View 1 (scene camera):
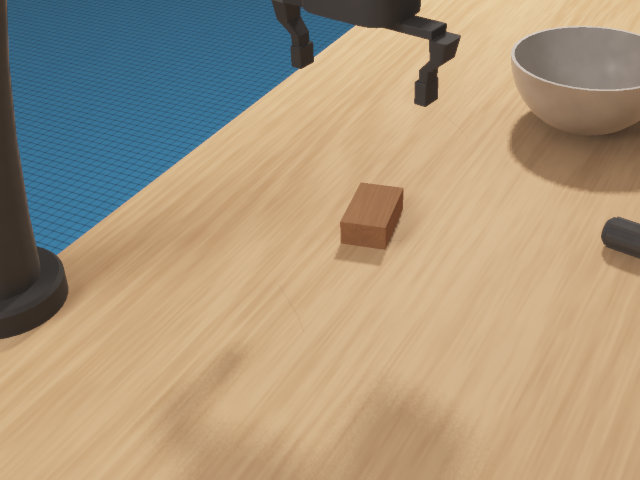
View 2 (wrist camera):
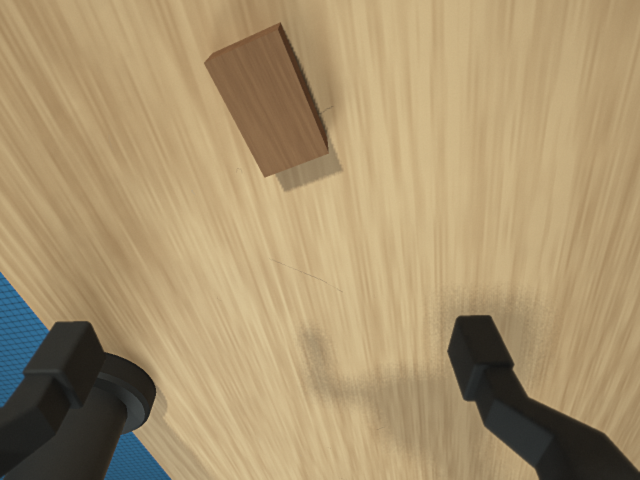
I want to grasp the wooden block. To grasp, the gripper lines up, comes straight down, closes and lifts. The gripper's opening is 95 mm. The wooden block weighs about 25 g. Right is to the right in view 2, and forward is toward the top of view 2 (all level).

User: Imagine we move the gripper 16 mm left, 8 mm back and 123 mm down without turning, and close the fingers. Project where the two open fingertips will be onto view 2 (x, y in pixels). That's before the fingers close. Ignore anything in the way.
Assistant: [171, 167] and [353, 166]

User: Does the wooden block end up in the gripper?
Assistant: No.

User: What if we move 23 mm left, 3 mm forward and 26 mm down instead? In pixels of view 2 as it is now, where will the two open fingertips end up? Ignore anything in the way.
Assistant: [58, 269] and [358, 265]
